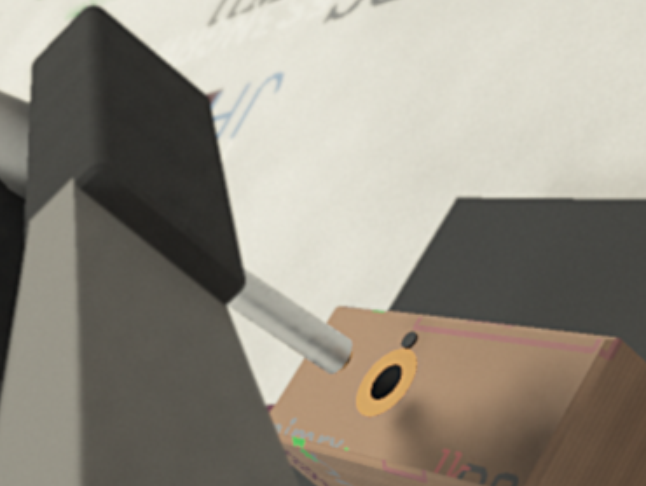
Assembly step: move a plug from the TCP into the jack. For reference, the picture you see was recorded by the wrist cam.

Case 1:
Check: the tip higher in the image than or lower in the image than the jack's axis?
Lower
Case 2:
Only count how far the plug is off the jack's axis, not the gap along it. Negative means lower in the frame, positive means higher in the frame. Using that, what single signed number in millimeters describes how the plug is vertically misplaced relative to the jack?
-1.1 mm
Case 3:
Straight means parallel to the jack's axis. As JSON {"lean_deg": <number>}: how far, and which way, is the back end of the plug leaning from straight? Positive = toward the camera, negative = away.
{"lean_deg": -2}
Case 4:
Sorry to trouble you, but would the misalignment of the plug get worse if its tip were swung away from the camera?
No
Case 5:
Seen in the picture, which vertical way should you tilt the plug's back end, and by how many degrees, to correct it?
Up, 6°
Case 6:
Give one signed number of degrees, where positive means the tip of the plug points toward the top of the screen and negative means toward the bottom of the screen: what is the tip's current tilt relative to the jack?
6
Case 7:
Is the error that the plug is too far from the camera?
No
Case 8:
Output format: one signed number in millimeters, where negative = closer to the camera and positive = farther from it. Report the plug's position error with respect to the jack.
-3.0
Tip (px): (343, 359)
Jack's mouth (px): (386, 382)
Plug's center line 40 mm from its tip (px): (16, 139)
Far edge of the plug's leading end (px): (338, 354)
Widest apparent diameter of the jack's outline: 43 px
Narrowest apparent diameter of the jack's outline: 22 px
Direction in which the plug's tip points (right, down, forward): [0.80, 0.56, 0.21]
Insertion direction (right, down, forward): [0.73, 0.65, 0.23]
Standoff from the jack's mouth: 7.0 mm
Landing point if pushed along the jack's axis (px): (391, 401)
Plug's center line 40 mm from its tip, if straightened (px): (48, 103)
